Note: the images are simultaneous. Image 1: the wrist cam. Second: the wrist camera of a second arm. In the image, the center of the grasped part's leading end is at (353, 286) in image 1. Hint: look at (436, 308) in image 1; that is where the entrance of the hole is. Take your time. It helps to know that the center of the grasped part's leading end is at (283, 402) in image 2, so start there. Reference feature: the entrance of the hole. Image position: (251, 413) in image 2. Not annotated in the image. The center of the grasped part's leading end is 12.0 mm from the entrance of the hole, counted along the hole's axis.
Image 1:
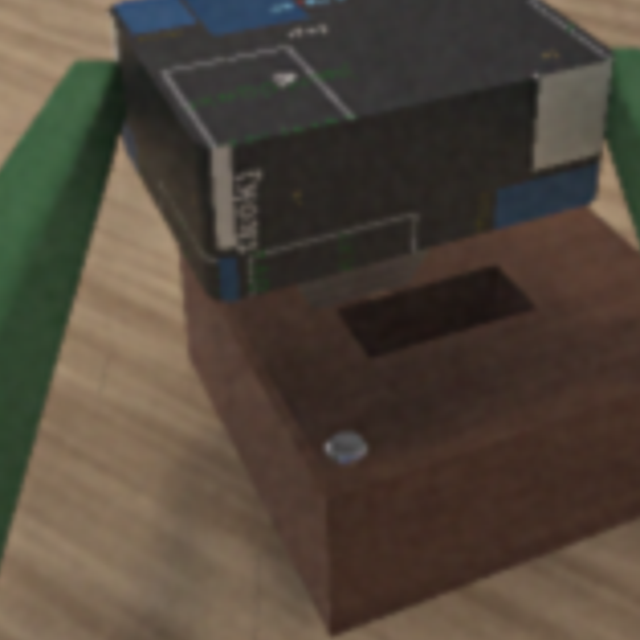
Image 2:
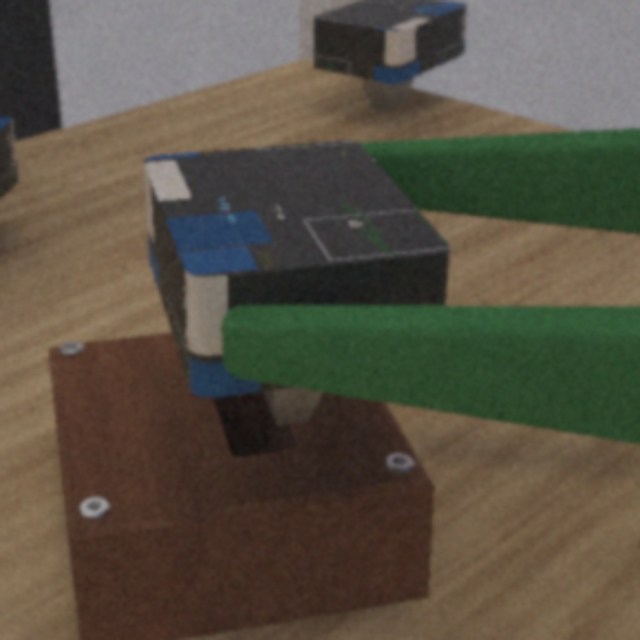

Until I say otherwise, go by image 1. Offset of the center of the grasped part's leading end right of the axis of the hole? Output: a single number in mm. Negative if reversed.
-13
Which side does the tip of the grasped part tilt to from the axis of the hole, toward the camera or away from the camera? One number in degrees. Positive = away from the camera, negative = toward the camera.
1
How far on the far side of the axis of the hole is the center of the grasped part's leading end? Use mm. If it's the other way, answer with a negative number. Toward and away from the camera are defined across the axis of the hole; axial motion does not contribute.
-10
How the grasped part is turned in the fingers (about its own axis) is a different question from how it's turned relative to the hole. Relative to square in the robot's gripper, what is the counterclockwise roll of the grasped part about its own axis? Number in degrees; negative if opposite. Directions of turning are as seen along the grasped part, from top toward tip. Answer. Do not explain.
24
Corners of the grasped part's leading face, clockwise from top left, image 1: (299, 288), (391, 263), (407, 284), (314, 310)
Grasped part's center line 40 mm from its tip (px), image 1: (353, 52)
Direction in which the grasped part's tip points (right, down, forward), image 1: [-0.01, 0.87, 0.50]
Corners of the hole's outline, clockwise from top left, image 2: (206, 380), (267, 373), (299, 448), (232, 457)
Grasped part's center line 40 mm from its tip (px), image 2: (283, 216)
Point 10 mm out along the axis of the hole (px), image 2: (249, 372)
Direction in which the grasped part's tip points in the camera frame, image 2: [0.01, 0.90, 0.44]
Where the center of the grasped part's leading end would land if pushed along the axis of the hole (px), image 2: (284, 453)
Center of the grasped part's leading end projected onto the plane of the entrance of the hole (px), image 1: (354, 348)
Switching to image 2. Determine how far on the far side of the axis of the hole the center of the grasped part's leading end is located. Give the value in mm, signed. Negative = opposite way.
-15
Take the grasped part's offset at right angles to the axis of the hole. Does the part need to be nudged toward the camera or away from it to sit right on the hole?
Away from it
